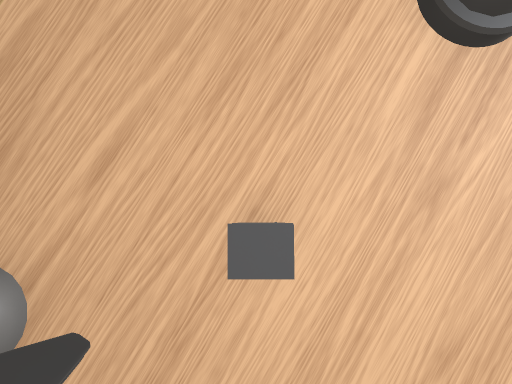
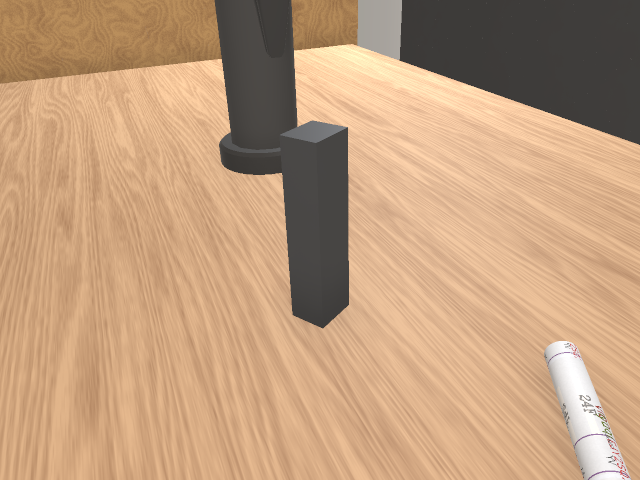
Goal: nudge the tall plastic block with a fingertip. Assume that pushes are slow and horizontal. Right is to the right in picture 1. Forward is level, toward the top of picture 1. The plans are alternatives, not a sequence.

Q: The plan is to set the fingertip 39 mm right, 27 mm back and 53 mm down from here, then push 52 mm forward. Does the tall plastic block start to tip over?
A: Yes

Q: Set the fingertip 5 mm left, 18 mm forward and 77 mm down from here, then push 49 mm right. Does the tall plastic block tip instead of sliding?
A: Yes.
